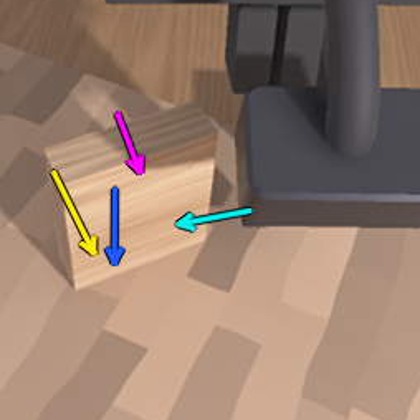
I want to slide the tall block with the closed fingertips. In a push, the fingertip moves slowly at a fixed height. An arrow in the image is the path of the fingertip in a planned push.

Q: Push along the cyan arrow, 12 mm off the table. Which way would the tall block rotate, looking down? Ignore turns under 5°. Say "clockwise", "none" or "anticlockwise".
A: none

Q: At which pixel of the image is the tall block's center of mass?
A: (132, 199)

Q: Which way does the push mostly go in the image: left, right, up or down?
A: left
